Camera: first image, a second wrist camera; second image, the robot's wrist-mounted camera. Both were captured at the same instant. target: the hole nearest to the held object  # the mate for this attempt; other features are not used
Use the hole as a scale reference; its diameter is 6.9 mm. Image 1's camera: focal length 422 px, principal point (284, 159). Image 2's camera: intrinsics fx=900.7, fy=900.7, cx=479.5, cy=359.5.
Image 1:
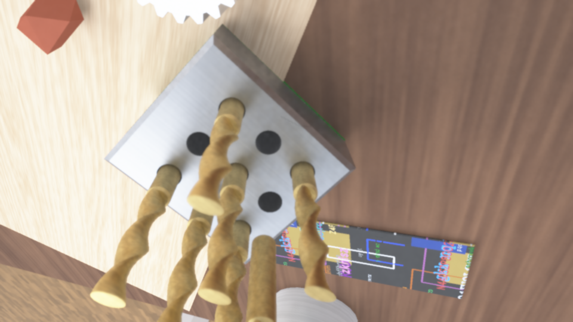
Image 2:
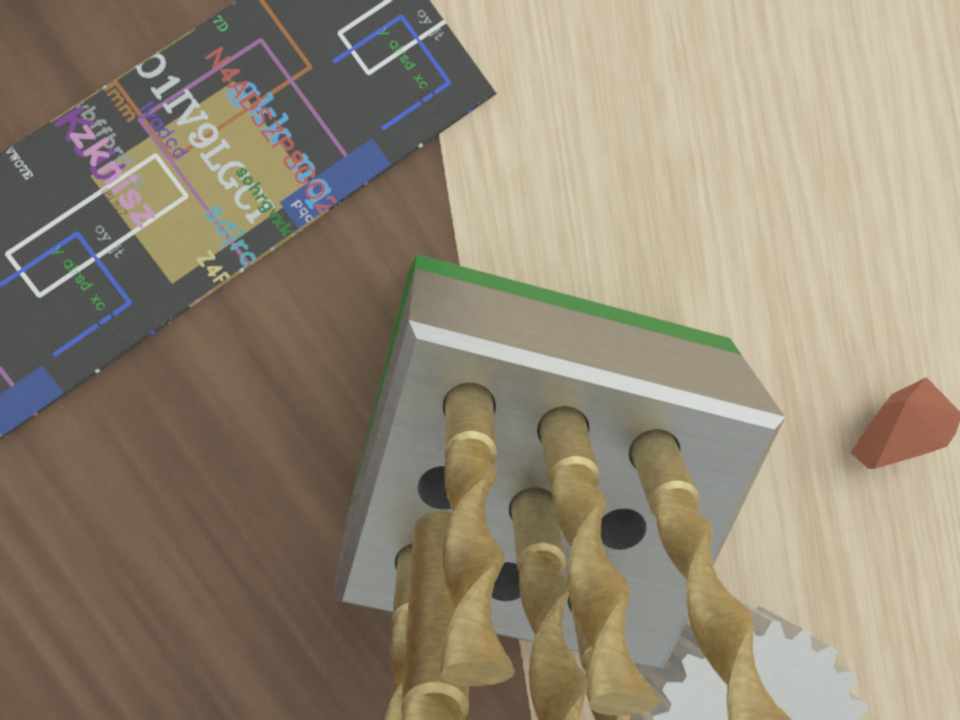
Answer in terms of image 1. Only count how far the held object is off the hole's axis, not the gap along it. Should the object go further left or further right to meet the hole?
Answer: right

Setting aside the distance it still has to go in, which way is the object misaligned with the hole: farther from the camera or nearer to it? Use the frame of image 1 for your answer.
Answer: Farther
